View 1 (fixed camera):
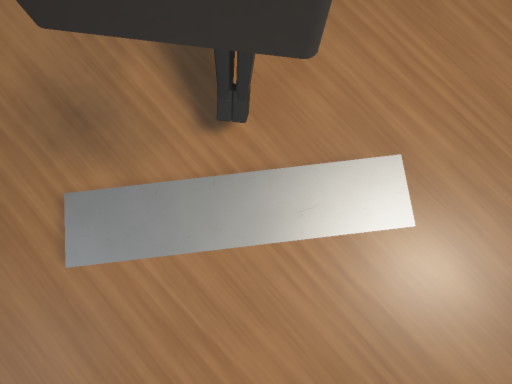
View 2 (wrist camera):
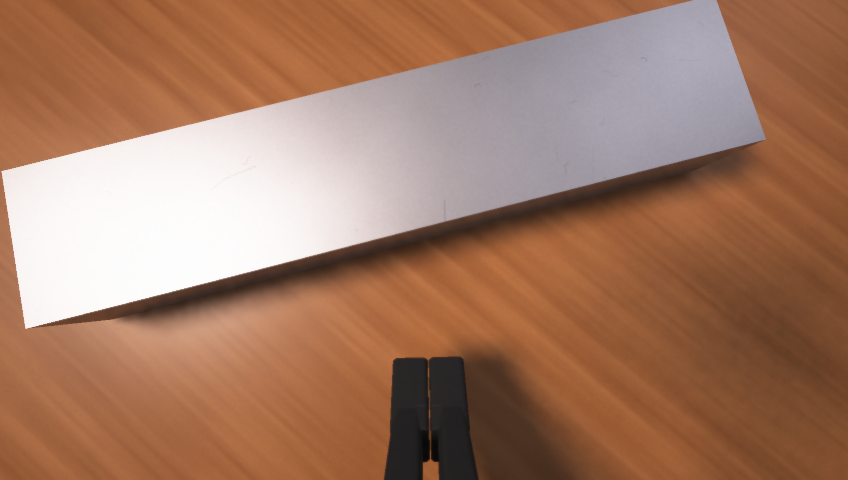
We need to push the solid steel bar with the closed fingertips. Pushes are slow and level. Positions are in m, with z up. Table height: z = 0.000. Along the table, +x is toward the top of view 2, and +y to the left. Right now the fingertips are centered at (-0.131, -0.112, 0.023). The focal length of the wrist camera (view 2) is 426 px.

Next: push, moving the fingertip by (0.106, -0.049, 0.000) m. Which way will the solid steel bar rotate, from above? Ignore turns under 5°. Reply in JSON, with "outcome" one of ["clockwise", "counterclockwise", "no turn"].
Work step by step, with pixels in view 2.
The push goes from (428, 376) to (585, 28).
In view 2, it goes mostly up.
The center of mass is at (388, 170). Projected to the push's height, it's at (386, 164).
The push's line passes right of the center of mass.
Pushing up, right of the center of mass, turns it counterclockwise.
Answer: {"outcome": "counterclockwise"}

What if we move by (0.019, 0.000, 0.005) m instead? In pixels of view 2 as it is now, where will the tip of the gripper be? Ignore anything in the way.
(428, 310)

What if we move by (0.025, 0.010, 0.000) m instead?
(394, 289)

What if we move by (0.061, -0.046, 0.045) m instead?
(663, 103)
